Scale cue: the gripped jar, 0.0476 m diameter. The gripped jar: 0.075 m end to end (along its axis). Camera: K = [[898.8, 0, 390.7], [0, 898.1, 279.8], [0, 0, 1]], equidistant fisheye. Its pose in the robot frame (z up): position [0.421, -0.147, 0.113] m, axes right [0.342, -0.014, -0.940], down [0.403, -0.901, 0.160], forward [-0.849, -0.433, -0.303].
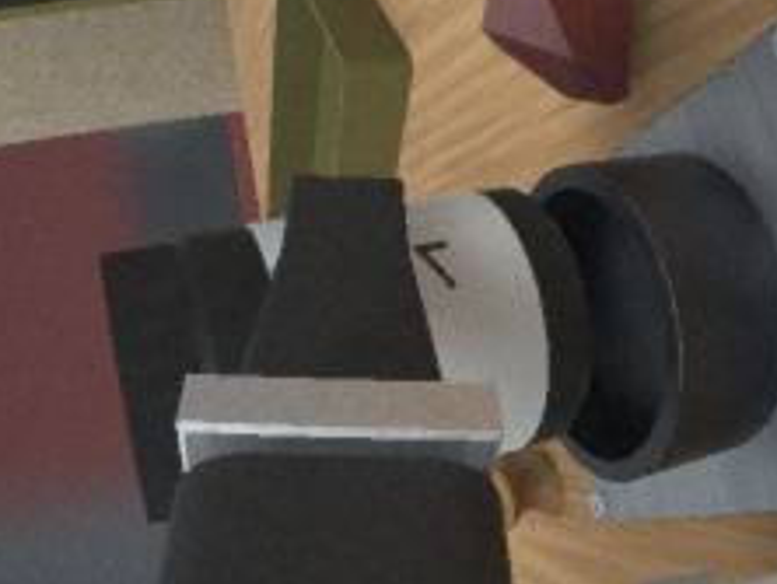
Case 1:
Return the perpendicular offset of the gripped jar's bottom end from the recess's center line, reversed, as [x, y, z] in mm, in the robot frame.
[2.8, -3.5, 0.0]

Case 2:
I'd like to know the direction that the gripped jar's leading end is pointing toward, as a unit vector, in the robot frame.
[0.00, 0.00, -1.00]

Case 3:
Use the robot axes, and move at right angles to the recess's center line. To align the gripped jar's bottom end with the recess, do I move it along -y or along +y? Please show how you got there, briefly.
Move down in the image ≈ 4.4 mm, along [0.53, -0.85, 0.00]
Move farther from the camera ≈ -0.5 mm, along [-0.85, -0.53, 0.00]
y: 4.4 × -0.85 + -0.5 × -0.53 = -3.5 mm
Final answer: -y

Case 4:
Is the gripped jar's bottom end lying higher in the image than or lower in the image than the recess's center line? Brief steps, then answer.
Leading end at [530, 313], recess at [583, 326]
Gap along the axis ≈ 10.4 mm
Pushed straight in, it lands at [578, 303]
Its miss has a component of 23.3 px up in the image
Scale that way ≈ 5.25 px/mm
Offset = 23.3 / 5.25 = 4.4 mm
Final answer: higher
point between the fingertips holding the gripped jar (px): [342, 330]
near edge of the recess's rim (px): [660, 312]
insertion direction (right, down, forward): [0.94, -0.16, 0.30]
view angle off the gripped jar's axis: 64 degrees
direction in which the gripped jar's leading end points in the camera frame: [0.94, -0.16, 0.30]
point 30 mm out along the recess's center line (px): [438, 356]
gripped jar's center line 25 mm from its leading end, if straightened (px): [404, 337]
